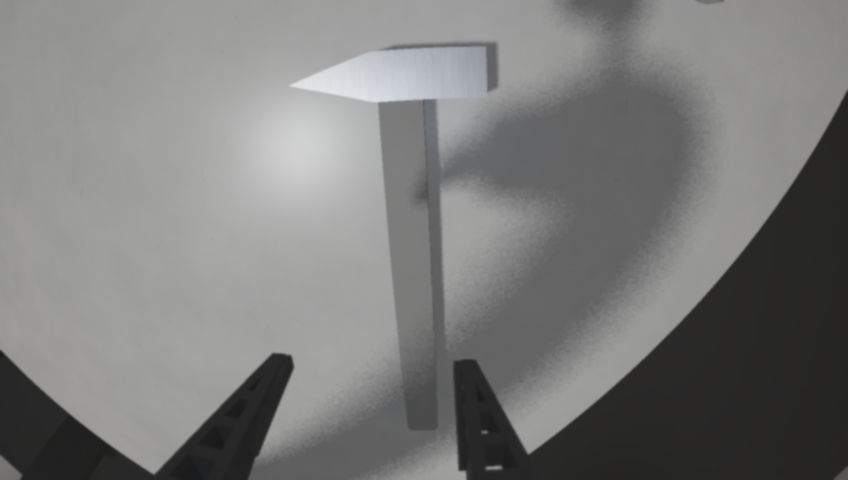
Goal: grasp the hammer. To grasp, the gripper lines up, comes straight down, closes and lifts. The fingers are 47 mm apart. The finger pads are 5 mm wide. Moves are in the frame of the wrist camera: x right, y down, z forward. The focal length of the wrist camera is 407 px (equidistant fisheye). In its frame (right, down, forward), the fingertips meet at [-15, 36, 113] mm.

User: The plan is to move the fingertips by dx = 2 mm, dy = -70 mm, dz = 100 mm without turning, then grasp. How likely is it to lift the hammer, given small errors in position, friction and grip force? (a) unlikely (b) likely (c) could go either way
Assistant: b
